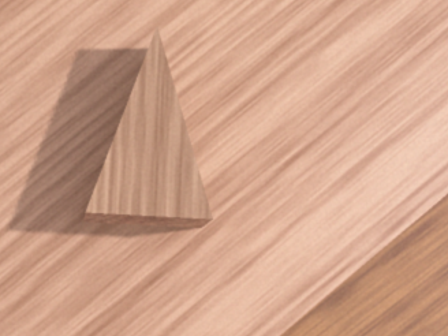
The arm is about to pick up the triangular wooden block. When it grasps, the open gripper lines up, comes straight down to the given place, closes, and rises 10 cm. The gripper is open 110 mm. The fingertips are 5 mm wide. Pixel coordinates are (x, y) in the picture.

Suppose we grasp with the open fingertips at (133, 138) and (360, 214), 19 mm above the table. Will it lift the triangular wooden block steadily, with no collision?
No
